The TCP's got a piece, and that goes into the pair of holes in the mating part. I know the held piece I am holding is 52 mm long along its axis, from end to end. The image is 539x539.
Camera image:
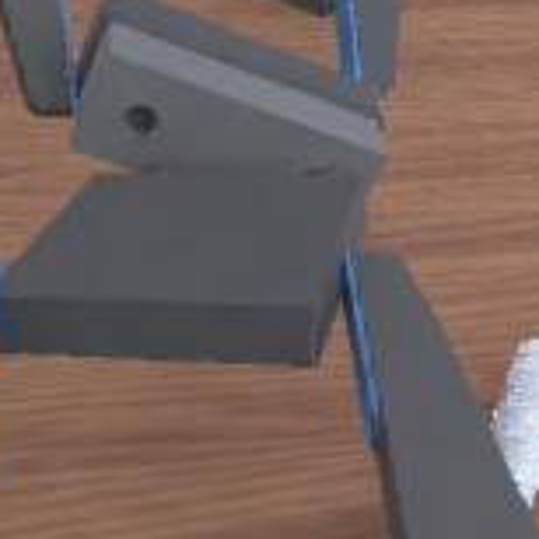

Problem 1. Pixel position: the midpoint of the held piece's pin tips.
[245, 173]

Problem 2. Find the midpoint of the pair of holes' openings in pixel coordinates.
[229, 152]

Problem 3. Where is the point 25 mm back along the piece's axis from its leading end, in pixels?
[204, 238]

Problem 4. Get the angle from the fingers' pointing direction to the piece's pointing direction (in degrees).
18

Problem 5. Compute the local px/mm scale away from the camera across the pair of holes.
5.3

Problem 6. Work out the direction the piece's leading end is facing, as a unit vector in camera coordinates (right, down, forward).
[0.27, -0.47, 0.84]

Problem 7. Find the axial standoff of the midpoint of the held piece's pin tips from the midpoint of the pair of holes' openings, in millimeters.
5

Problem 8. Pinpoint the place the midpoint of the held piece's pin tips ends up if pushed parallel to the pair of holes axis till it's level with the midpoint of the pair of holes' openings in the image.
[244, 158]

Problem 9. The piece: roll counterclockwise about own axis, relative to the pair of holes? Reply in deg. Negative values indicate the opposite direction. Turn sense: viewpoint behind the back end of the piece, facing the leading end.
30

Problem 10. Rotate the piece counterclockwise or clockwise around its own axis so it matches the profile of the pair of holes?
clockwise

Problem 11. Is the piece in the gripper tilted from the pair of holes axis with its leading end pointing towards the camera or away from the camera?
away

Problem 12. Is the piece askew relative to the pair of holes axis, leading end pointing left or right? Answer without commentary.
right

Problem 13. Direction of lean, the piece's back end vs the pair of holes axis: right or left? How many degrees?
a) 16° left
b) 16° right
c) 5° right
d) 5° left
a

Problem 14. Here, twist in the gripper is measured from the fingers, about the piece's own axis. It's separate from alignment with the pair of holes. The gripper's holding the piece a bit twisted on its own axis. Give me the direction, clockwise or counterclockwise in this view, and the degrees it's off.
Counterclockwise, 6°

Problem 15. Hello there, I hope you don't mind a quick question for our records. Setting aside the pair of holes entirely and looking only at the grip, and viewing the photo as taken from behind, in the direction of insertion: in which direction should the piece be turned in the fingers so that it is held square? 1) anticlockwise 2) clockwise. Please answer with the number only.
2

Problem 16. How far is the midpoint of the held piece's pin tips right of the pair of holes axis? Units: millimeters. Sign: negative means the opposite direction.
2

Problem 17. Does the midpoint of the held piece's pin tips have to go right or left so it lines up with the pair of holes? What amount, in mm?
2 mm left
